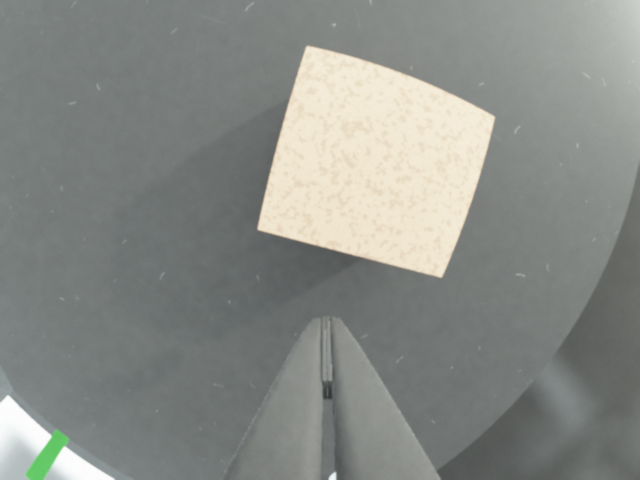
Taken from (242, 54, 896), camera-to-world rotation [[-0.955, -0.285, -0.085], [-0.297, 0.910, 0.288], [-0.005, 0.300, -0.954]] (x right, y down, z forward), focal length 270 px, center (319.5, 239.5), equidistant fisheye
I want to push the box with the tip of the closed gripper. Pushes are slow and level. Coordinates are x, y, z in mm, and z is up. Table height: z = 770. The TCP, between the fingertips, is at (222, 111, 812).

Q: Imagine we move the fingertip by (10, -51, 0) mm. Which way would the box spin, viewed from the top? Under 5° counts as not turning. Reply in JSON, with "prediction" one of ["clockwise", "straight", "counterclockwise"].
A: {"prediction": "clockwise"}

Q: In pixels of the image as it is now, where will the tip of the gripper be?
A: (345, 185)

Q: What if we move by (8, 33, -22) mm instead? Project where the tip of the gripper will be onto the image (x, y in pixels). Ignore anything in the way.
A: (289, 346)

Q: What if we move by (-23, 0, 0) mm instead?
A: (381, 338)

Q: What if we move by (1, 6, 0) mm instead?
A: (319, 336)
